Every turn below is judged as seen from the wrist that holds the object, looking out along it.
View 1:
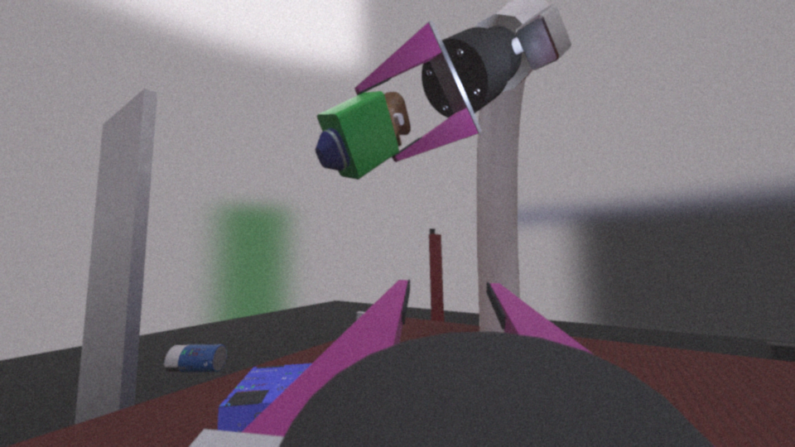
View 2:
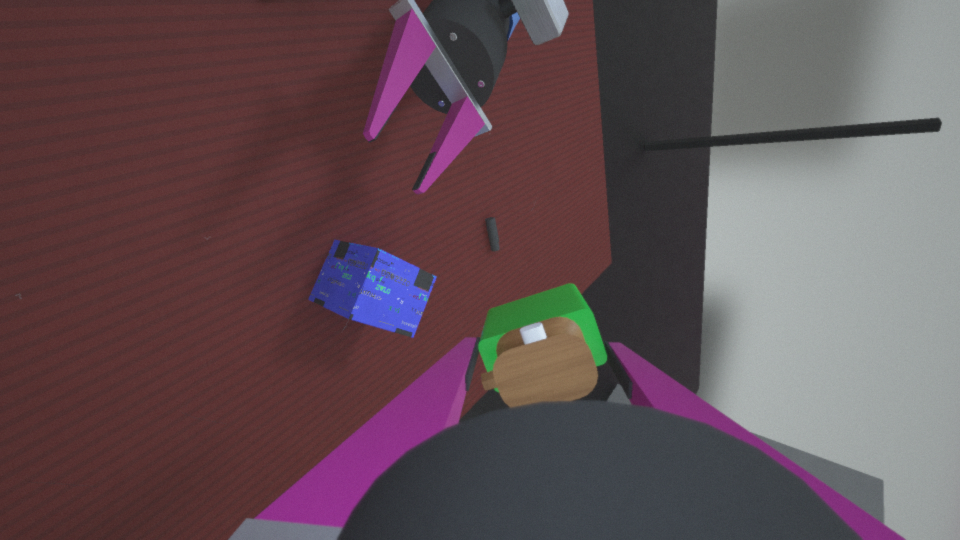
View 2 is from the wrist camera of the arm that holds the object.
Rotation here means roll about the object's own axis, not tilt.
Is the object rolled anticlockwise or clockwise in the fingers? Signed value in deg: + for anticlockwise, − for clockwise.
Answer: +20

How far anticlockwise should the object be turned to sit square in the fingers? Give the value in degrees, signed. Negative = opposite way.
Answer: -20
